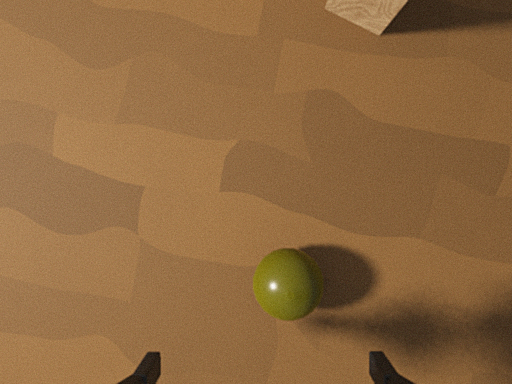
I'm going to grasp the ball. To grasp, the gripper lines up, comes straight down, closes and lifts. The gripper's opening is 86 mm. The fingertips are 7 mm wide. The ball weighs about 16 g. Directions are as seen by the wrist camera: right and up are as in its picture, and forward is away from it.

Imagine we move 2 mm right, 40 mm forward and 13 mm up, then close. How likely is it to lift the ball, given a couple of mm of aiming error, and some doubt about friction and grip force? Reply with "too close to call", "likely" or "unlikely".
too close to call

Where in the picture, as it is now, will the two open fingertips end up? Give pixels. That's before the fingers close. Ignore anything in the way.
(186, 300) and (348, 299)

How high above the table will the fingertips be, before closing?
20 mm
